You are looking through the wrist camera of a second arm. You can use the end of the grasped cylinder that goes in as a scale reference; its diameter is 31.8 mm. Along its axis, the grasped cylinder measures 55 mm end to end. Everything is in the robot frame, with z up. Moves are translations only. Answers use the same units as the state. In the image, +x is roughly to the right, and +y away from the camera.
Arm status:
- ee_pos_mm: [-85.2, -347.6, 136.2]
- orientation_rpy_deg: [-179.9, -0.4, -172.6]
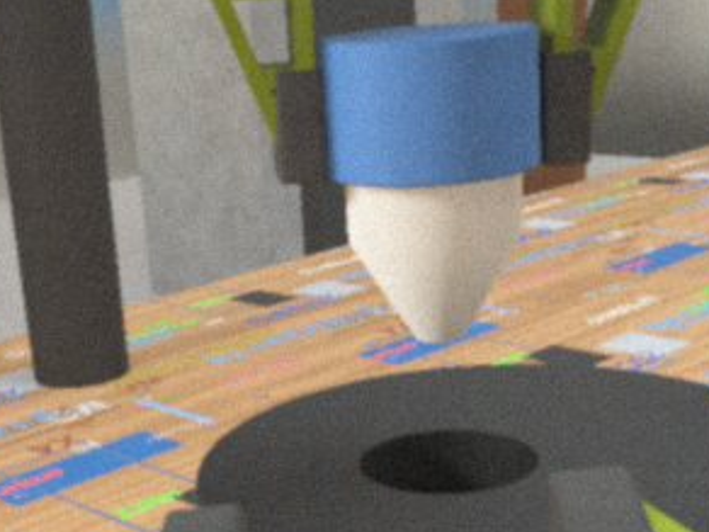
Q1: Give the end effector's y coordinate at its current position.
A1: -347.6
